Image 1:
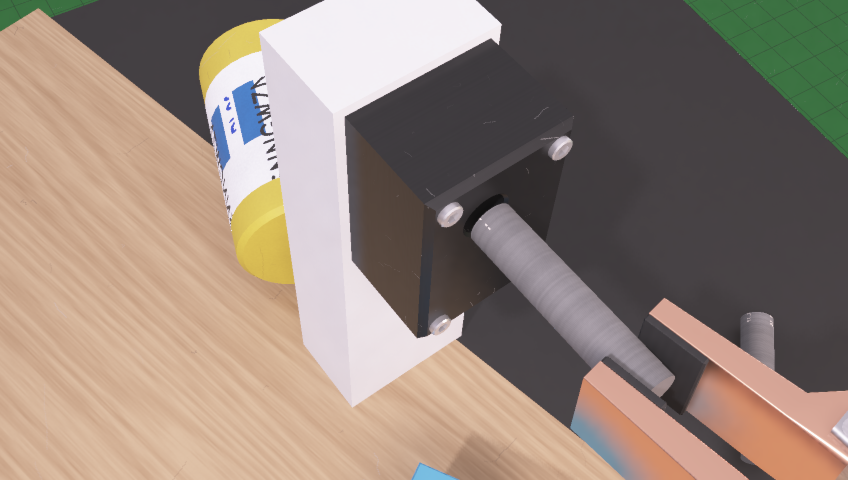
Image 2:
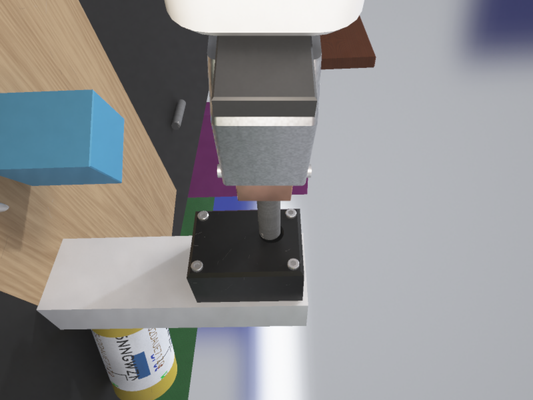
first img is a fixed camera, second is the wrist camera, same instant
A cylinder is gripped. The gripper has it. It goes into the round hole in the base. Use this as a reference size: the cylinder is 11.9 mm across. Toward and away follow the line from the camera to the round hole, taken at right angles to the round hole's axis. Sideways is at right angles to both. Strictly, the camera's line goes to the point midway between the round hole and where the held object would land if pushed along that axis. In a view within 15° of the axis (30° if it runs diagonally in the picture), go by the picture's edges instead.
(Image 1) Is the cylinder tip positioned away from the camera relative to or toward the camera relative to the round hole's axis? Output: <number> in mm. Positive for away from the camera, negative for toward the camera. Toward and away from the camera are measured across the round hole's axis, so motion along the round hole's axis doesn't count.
1
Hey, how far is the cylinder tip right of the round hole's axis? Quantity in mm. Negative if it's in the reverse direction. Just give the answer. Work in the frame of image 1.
0
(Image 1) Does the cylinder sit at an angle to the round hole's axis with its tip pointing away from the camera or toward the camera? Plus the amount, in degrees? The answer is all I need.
1 degree away
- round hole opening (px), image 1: (486, 215)
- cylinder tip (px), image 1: (490, 222)
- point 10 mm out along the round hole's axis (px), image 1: (513, 244)
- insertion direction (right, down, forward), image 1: [-0.60, -0.67, 0.43]
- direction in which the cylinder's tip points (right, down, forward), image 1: [-0.60, -0.67, 0.44]
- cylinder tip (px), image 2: (269, 230)
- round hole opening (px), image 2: (271, 232)
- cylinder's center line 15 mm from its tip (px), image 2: (269, 214)
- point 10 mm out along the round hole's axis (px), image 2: (270, 222)
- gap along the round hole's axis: 2 mm
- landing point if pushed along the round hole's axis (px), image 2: (269, 232)
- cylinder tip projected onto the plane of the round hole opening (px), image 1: (485, 217)
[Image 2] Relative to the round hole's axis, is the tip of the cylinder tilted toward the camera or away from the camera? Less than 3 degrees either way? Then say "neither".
neither
